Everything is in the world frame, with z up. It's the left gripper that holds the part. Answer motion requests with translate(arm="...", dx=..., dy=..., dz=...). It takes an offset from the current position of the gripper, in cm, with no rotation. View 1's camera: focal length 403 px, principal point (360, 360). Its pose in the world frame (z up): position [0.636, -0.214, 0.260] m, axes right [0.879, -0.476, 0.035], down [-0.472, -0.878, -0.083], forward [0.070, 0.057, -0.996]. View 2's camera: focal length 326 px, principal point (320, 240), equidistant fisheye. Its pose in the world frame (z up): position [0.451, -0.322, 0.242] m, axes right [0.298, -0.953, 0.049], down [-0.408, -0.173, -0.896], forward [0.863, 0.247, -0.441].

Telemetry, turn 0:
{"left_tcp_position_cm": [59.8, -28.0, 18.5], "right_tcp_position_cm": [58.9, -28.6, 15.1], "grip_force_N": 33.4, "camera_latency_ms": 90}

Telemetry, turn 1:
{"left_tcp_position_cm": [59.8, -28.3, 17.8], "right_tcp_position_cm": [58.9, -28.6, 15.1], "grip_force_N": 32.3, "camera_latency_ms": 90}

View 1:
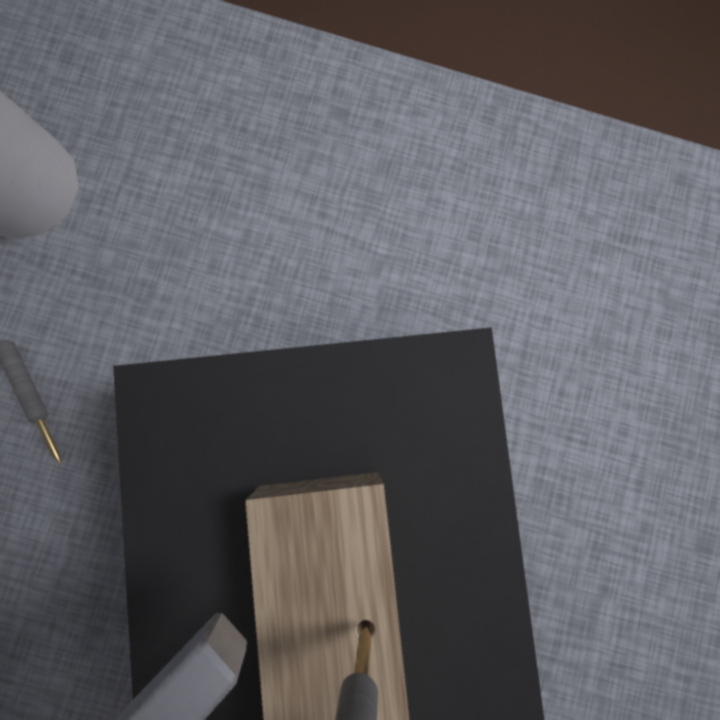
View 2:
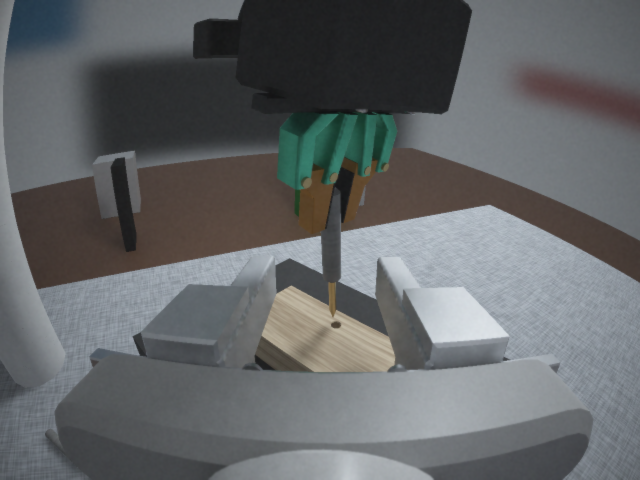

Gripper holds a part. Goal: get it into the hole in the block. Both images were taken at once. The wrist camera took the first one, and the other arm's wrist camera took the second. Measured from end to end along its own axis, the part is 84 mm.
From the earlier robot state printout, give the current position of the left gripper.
[59.8, -28.3, 17.8]
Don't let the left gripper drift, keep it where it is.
translate(arm="left", dx=0.0, dy=0.0, dz=0.0)
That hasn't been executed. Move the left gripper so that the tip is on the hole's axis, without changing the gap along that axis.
translate(arm="left", dx=-0.2, dy=-0.3, dz=0.0)
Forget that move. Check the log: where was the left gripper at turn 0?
[59.8, -28.0, 18.5]
